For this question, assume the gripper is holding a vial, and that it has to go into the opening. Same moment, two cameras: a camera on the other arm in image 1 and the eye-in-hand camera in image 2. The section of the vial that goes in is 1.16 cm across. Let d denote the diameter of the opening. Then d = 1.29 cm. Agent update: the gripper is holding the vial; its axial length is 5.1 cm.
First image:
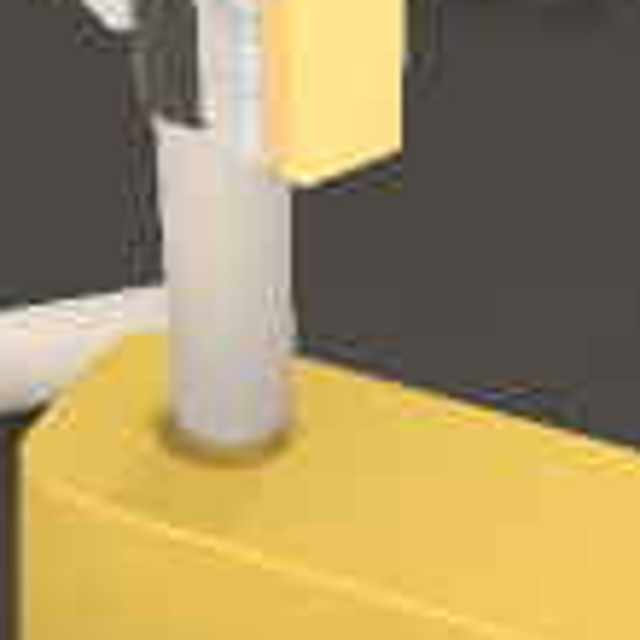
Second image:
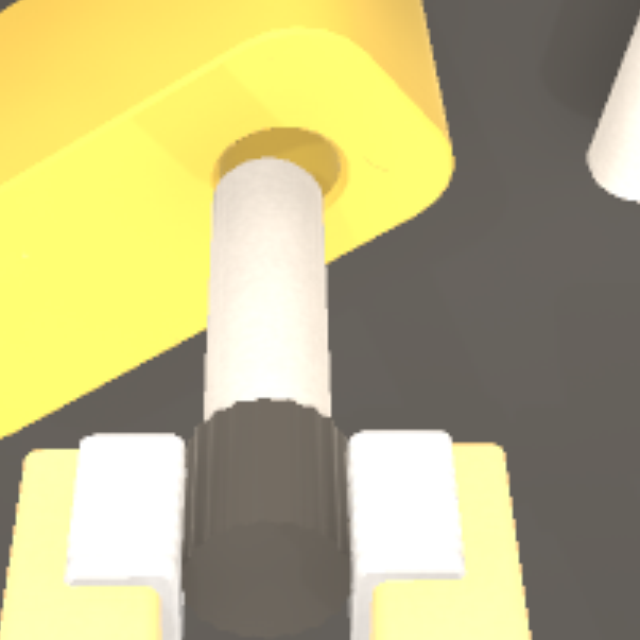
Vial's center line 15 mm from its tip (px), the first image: [228, 285]
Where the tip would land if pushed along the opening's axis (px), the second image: [266, 177]
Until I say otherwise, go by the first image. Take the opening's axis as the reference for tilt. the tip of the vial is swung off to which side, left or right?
right
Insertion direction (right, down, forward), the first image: [0.01, 0.81, 0.59]
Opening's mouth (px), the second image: [280, 177]
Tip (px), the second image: [268, 197]
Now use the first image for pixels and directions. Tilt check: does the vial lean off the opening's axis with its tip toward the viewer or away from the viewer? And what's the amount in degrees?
Away, 7°
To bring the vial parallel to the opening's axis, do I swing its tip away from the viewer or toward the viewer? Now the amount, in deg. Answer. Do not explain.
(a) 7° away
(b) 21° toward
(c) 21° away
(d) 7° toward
d
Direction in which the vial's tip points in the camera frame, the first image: [0.10, 0.73, 0.68]
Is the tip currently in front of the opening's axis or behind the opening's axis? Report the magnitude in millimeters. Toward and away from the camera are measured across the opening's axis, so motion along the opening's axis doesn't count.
In front, 1.3 mm
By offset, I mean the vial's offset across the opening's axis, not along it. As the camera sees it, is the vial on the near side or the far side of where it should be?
the near side
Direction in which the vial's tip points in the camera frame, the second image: [-0.06, -0.57, 0.82]
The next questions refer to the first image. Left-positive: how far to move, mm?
0.8 mm
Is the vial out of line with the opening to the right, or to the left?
right
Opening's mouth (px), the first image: [224, 425]
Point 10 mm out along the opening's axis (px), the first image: [229, 337]
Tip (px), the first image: [233, 408]
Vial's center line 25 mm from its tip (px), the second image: [267, 361]
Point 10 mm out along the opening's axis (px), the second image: [288, 245]
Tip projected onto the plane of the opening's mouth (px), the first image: [231, 433]
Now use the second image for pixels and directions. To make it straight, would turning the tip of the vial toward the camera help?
Yes
